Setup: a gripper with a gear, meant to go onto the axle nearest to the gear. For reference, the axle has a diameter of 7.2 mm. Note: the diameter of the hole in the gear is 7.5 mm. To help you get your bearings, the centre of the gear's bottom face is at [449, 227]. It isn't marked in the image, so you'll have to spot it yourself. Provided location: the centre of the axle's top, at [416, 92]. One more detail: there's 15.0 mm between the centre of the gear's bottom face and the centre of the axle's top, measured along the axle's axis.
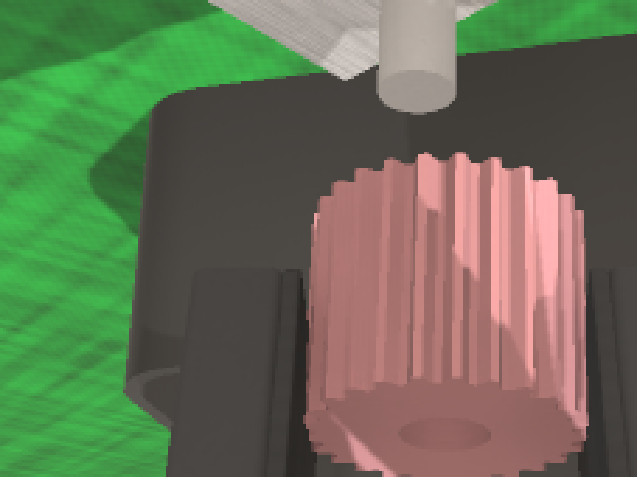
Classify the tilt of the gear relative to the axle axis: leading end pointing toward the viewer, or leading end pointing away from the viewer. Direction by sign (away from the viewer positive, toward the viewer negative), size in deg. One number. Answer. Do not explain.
3

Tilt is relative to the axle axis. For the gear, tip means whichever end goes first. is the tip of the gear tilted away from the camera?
yes

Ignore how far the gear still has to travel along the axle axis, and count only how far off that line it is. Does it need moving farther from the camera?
Yes.

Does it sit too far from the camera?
No.

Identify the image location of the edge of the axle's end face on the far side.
[417, 113]

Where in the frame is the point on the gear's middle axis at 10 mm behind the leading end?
[447, 331]

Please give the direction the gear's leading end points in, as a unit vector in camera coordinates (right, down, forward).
[0.01, -0.91, 0.41]

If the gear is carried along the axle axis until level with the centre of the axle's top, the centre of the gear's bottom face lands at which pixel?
[449, 79]

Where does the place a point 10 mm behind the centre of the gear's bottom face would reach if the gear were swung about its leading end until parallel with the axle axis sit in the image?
[449, 333]
